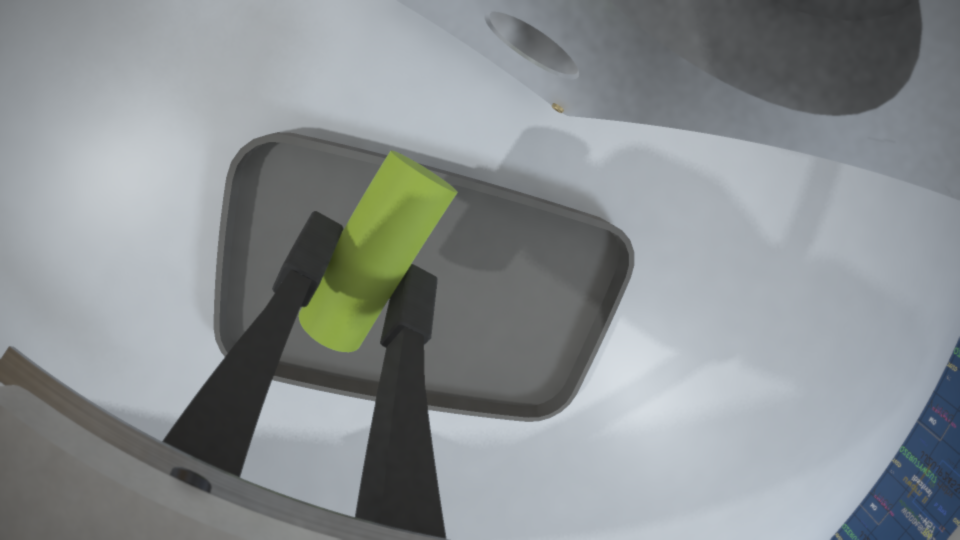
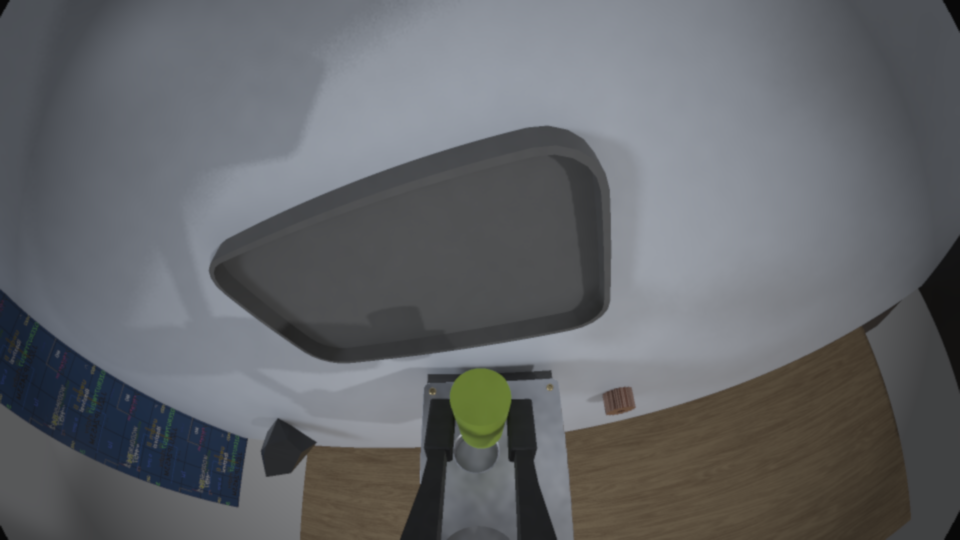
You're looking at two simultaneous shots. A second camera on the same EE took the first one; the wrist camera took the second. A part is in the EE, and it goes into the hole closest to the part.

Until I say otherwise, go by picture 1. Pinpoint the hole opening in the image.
(531, 46)
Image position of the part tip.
(424, 171)
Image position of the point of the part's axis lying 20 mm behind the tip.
(380, 242)
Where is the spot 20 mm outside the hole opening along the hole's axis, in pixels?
(480, 117)
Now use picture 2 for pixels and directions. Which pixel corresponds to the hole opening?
(476, 451)
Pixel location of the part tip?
(481, 428)
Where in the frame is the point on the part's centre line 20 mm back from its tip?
(481, 417)
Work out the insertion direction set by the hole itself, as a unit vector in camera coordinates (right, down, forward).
[0.02, 0.62, 0.78]
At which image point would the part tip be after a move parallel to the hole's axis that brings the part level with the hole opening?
(482, 441)
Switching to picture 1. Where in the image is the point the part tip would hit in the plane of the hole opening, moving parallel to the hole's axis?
(513, 41)
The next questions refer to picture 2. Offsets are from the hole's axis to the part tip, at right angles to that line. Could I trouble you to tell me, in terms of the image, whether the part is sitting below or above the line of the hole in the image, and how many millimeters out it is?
Above, 5.3 mm
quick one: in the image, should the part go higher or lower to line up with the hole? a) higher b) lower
b
